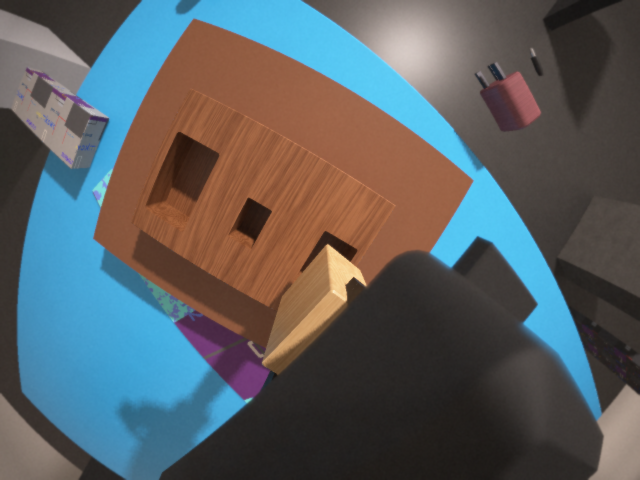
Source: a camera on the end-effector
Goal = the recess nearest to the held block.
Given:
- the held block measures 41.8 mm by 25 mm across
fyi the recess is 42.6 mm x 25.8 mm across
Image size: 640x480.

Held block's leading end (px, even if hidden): (320, 284)
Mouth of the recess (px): (324, 266)
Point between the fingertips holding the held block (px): (320, 328)
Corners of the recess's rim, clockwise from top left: (324, 230), (358, 249), (324, 300), (292, 283)
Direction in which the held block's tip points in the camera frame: [0.00, -0.22, 0.97]
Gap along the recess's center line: 2.72 cm
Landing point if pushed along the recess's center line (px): (319, 268)
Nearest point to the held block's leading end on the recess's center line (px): (326, 283)

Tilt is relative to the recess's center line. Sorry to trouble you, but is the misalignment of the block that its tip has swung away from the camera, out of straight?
Yes

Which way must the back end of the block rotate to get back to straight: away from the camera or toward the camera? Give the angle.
Away from the camera, 2°

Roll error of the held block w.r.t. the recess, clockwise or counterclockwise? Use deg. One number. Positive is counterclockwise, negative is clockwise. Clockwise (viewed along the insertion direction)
-8

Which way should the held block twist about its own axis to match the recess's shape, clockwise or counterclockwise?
Counterclockwise
